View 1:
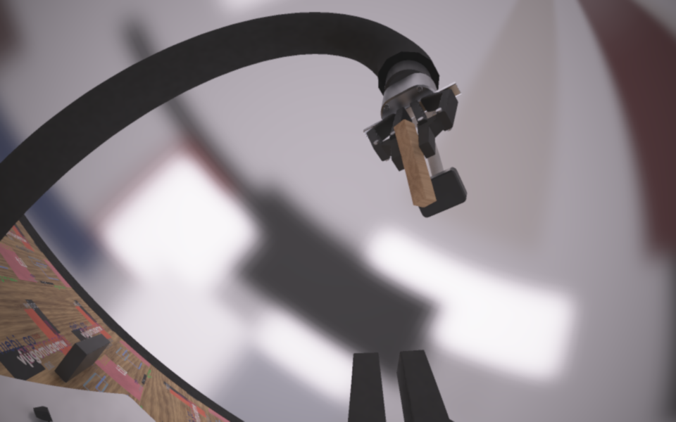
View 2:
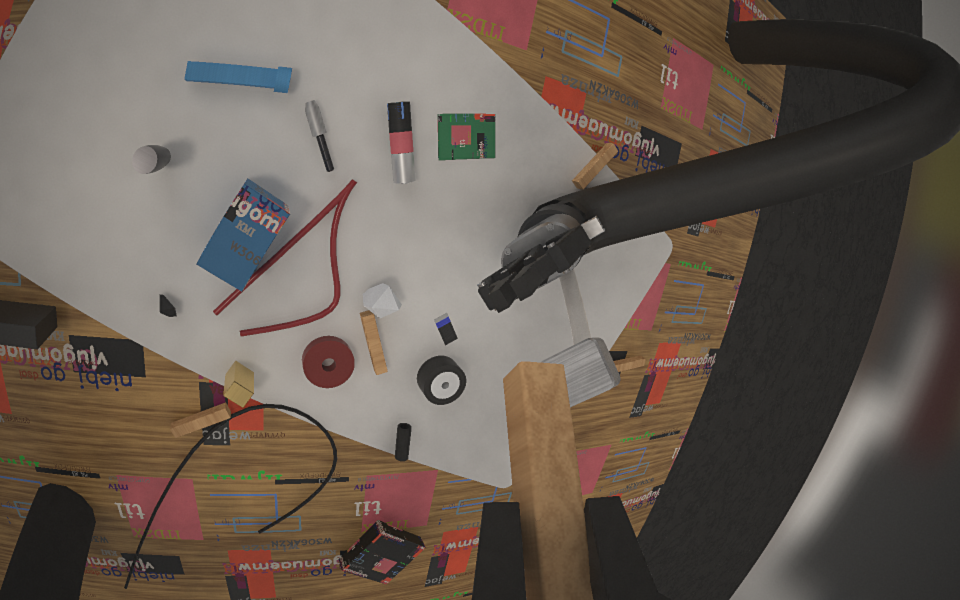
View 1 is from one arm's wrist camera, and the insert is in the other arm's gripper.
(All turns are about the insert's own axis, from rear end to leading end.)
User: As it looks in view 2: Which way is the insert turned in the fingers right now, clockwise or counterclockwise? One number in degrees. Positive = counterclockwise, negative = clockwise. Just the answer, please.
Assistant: -20.1
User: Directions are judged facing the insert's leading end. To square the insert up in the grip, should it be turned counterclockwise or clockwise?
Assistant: clockwise
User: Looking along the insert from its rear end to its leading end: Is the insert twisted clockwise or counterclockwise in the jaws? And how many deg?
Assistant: 20.1 degrees clockwise
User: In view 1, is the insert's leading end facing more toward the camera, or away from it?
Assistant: toward
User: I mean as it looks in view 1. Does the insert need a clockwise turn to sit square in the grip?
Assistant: yes
